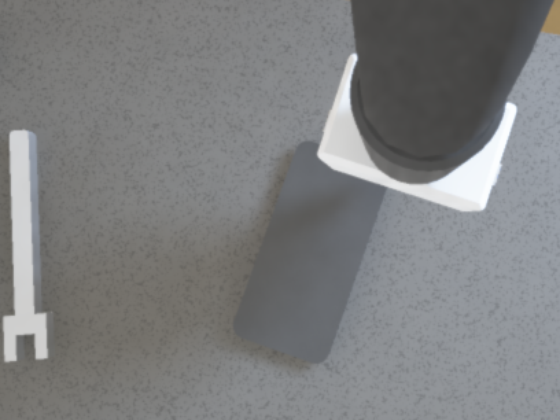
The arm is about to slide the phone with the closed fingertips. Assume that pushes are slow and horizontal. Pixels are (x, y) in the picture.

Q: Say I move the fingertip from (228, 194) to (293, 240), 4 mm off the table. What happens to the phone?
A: It slides along with almost no turn.
